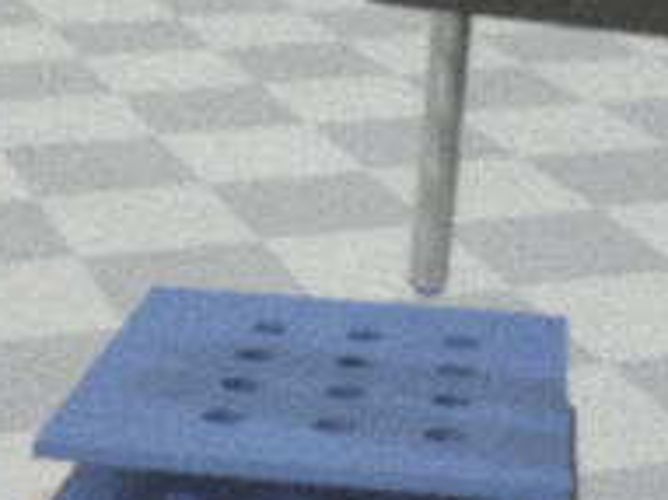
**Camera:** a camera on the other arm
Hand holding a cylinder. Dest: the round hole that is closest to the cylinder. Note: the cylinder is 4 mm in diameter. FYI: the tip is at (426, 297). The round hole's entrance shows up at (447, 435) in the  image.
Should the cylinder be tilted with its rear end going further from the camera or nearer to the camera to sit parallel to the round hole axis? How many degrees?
Nearer, 7.9 degrees
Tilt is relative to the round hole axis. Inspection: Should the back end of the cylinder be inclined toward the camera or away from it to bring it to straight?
The back end should be inclined 7.9° toward the camera.
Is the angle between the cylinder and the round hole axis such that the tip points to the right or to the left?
Left
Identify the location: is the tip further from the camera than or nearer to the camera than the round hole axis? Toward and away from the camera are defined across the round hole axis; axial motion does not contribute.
Nearer
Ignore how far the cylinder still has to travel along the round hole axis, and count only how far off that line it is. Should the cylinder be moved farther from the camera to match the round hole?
Yes
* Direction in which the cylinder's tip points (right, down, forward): [-0.09, 1.00, 0.05]
